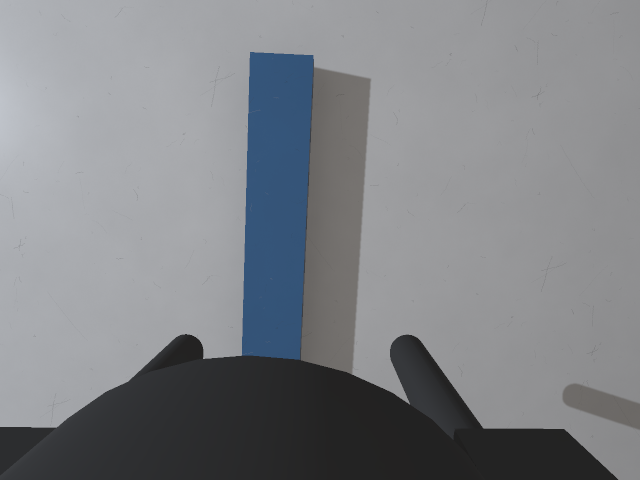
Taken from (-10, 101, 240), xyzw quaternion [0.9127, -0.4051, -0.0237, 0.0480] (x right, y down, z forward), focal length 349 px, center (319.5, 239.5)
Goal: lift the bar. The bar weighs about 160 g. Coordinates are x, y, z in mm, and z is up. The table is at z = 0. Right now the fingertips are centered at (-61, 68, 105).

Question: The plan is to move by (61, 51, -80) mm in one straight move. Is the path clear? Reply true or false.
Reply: true

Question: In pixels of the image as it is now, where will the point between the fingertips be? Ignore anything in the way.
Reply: (310, 170)

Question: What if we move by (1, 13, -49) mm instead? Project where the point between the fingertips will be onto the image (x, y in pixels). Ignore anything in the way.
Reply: (286, 297)

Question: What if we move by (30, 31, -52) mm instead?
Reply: (298, 234)

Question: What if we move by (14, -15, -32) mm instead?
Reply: (342, 324)

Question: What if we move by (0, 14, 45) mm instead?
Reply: (247, 390)

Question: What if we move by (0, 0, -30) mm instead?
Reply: (300, 326)

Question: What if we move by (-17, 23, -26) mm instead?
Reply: (240, 323)

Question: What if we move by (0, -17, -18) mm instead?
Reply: (326, 358)

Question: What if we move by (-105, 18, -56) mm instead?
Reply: (160, 418)
